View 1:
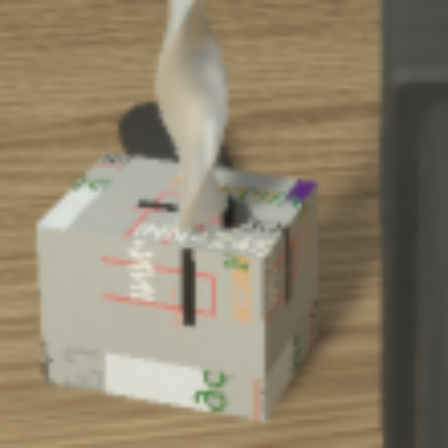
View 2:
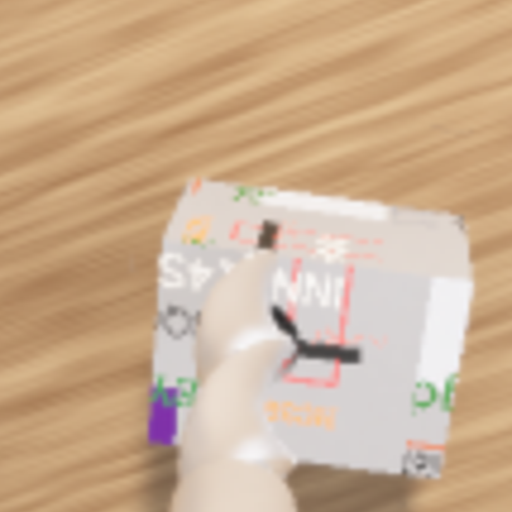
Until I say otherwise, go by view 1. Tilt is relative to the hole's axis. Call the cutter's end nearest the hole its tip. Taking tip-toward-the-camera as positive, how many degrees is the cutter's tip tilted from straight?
2 degrees
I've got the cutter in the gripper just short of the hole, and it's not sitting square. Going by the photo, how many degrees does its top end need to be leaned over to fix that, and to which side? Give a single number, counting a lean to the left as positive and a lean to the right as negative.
-3°
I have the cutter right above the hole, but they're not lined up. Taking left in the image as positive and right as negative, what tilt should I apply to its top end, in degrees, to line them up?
-3°
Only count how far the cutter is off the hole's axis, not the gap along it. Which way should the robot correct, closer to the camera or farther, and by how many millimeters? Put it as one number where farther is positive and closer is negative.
+8.3 mm
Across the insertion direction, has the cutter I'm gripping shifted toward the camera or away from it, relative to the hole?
It has shifted toward the camera.
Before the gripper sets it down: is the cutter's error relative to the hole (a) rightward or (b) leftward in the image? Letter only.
b
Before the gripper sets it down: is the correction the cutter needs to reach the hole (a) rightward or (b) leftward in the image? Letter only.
a
